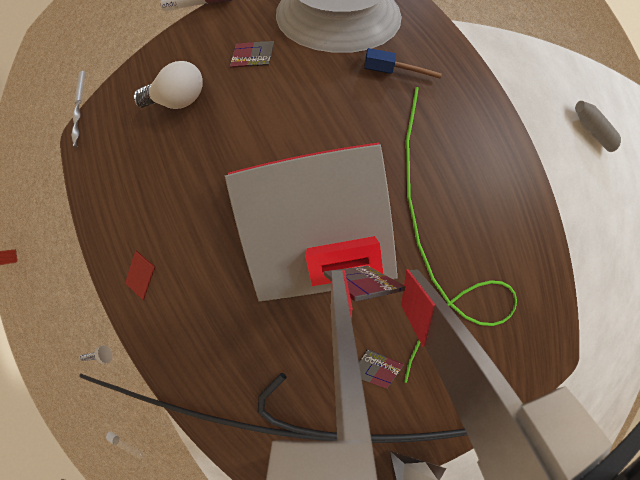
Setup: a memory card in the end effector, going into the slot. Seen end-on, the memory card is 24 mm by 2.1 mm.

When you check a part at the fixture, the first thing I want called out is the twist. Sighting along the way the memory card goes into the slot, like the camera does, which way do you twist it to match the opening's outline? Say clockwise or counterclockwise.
counterclockwise
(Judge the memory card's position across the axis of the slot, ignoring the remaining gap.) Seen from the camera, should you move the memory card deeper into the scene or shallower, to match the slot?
Deeper
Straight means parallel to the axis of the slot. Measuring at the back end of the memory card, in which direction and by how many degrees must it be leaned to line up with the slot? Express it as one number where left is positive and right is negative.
+21°
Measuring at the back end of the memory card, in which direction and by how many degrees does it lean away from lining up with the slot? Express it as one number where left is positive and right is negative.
-21°
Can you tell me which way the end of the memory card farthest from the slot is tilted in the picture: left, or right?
Right
